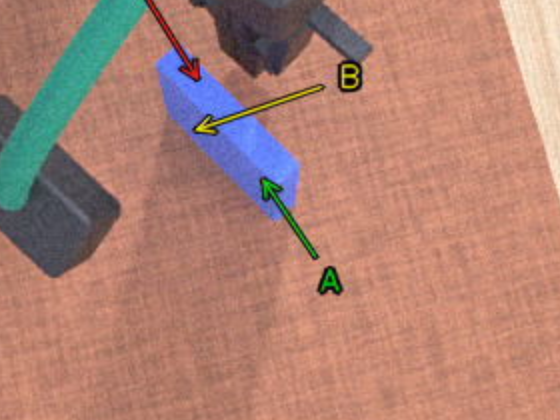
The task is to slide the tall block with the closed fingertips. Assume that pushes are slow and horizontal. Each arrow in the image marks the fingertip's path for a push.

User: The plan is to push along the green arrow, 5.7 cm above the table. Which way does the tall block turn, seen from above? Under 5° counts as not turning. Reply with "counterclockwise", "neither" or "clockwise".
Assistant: neither

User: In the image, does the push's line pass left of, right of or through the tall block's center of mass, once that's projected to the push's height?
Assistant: Through it

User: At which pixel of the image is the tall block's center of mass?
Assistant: (229, 137)

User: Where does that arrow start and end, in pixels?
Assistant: From (315, 256) to (263, 180)
